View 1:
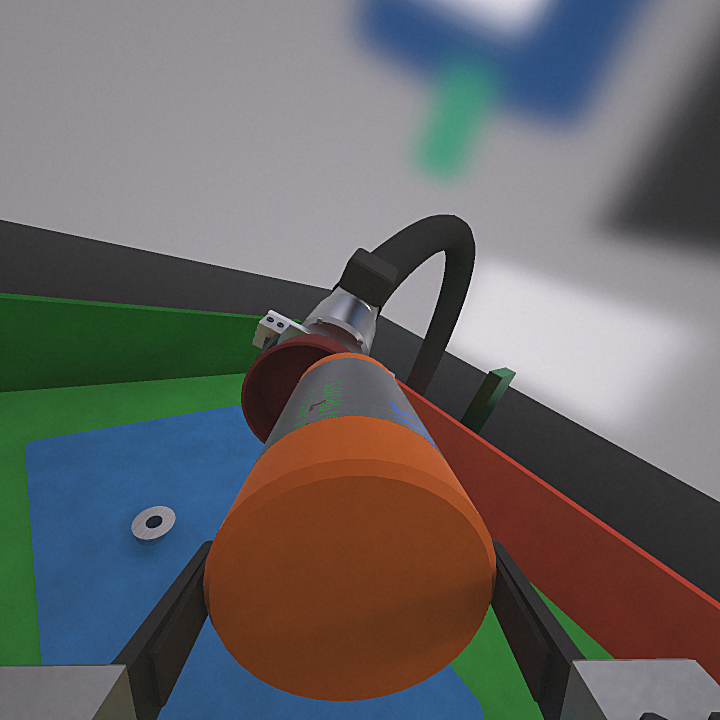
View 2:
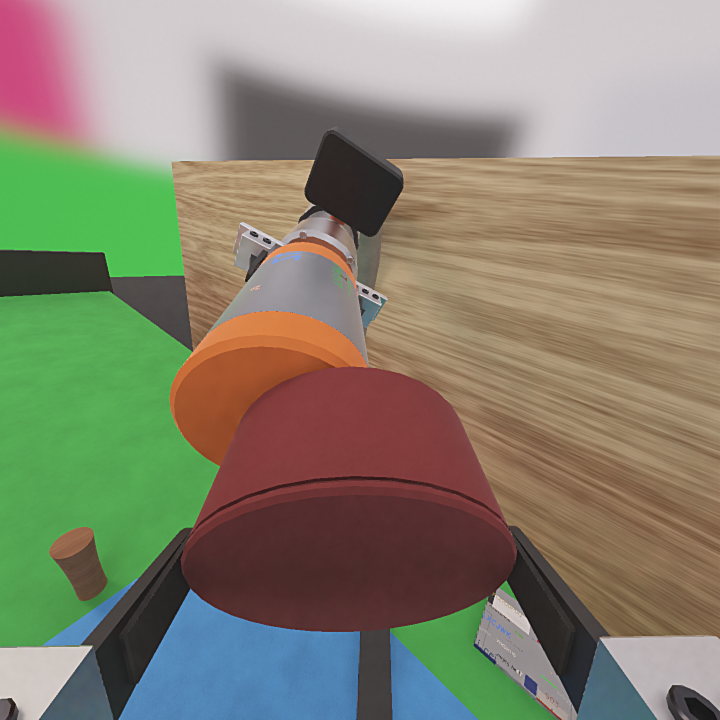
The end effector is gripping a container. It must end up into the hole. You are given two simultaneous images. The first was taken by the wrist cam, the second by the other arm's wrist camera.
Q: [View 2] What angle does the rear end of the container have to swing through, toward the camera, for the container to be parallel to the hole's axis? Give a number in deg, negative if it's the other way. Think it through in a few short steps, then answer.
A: Leading end at [276, 425]
50 mm back along its center line: [297, 339]
If it were straight, that would be at [301, 340]
The difference has a component of 1.3 px toward the camera
At about 1.97 px/mm, that's 1.3 / 1.97 = 0.7 mm
Its rear end leans asin(0.7 / 50) = 1° that way, so its leading end points away from the camera
=> -1
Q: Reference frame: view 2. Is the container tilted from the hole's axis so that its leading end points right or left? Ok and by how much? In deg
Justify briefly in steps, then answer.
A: Leading end at [276, 425]
50 mm back along its center line: [297, 339]
If it were straight, that would be at [301, 340]
The difference has a component of 4.2 px left
At about 2.33 px/mm, that's 4.2 / 2.33 = 1.8 mm
Its rear end leans asin(1.8 / 50) = 2° that way, so its leading end points right
=> right, 2 degrees
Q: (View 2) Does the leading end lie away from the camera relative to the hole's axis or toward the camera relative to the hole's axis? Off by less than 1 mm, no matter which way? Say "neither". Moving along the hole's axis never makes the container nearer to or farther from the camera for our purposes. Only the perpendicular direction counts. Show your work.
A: View 2: leading end at [276, 425], hole at [351, 457]
View 1: leading end at [347, 403], hole at [303, 402]
Let g be the gap along the axis, d the offset away from view 2's camera, and s the offset to the right in view 2
s ≈ -23.3 mm
In view 2 it looks 9.0 mm out along the axis: 0.79 g - 0.6 d - 0.1 s = 9.0
In view 1 it looks -9.5 mm out along the axis: 0.4 g + 0.91 d + 0.12 s = -9.5
Solving: g = 2.1 mm, d = -8.3 mm
=> toward
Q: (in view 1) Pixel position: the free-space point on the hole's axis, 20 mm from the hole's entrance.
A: [295, 417]
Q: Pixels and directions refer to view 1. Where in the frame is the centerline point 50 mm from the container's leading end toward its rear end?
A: [349, 452]
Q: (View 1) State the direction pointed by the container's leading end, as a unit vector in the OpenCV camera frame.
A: [-0.06, -0.22, 0.97]
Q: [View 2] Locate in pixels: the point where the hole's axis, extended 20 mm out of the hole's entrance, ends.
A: [351, 411]
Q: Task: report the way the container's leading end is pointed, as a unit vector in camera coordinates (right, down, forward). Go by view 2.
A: [0.07, 0.57, -0.82]
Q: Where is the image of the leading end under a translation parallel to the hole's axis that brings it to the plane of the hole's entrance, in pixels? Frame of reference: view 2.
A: [274, 431]
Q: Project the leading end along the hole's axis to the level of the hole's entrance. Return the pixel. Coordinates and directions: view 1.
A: [347, 402]
